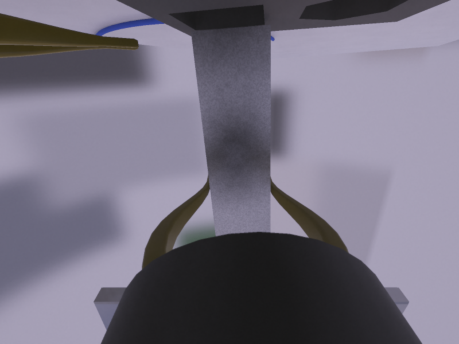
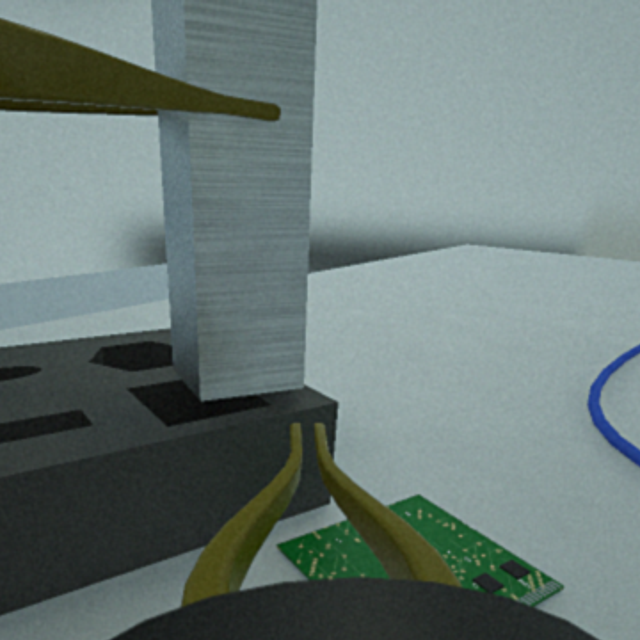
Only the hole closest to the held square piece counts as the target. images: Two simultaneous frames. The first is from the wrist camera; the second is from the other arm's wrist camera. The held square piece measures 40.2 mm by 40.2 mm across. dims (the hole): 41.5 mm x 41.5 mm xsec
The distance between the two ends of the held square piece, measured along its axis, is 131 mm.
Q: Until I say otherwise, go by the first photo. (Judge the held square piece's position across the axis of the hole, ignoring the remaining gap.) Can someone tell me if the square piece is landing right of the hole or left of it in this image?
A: It's landing right of it.
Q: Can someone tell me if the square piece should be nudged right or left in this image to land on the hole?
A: It should be nudged left.
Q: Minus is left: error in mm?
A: 3.7 mm
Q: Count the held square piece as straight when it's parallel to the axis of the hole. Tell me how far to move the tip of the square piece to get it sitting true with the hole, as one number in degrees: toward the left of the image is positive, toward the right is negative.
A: -2°
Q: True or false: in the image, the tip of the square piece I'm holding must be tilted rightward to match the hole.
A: True
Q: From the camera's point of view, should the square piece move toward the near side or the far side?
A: Toward the near side.
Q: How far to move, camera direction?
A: 16.7 mm toward the camera.
